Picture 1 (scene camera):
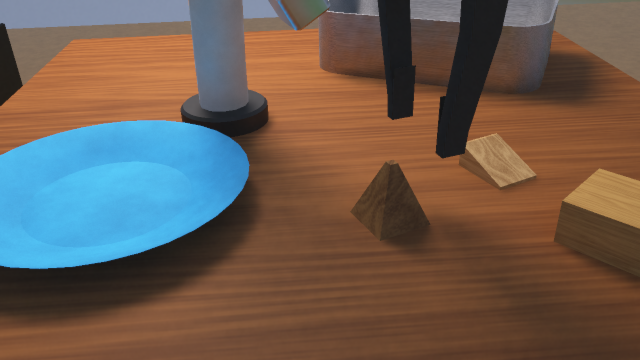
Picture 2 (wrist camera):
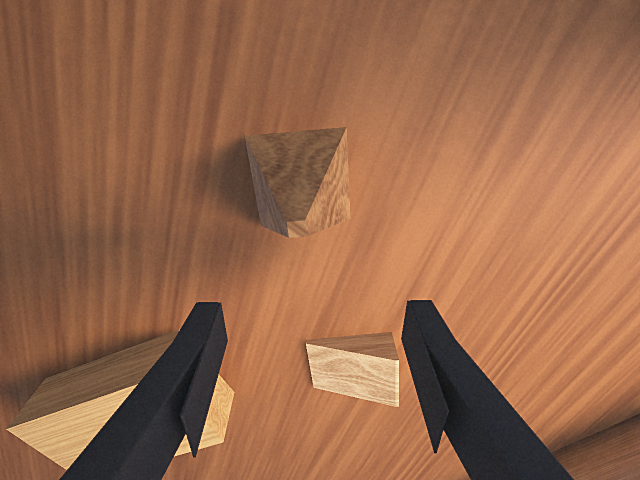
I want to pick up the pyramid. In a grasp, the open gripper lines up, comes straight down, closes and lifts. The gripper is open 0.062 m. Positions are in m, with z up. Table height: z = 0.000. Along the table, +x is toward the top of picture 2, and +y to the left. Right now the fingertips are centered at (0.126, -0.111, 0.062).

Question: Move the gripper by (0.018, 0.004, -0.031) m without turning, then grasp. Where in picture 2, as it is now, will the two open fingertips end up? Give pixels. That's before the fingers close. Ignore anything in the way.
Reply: (225, 233) and (382, 232)

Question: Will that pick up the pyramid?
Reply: Yes.

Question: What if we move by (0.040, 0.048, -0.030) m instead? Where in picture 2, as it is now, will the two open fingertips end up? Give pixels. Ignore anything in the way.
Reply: (93, 180) and (266, 179)

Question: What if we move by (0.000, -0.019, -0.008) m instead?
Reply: (282, 305) and (450, 303)

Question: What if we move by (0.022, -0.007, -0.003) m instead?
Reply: (240, 264) and (431, 263)

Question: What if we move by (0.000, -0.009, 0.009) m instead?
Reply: (246, 341) and (437, 339)

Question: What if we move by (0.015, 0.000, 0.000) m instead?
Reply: (219, 287) and (410, 285)

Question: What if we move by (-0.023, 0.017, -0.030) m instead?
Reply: (207, 313) and (345, 312)

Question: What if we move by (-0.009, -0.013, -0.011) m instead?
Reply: (267, 320) and (428, 319)

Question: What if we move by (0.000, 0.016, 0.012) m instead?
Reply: (166, 350) and (363, 348)
